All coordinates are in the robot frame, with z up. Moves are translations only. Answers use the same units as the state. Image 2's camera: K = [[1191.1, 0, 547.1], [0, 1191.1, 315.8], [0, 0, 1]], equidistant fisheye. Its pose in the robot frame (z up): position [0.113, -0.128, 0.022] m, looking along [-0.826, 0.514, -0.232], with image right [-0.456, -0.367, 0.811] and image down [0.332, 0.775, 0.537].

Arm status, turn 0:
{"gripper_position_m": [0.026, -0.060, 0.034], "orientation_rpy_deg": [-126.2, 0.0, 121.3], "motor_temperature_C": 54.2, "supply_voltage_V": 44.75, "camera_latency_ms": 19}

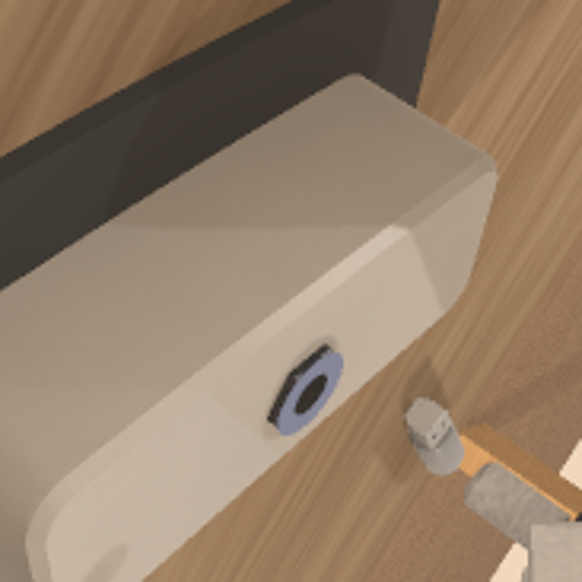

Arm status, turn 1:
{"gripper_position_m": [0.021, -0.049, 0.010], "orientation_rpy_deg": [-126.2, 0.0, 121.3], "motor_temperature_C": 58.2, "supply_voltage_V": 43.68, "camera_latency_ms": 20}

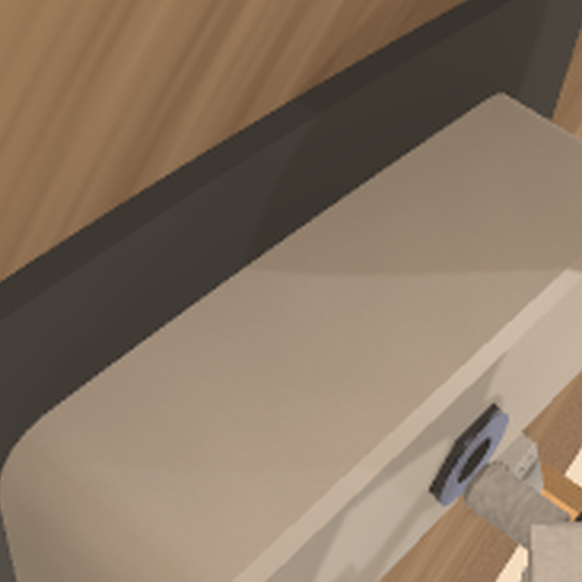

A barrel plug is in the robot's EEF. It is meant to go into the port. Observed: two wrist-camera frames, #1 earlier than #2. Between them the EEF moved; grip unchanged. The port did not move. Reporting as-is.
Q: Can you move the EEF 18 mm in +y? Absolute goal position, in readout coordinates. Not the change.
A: [0.021, -0.031, 0.010]
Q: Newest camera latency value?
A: 20 ms
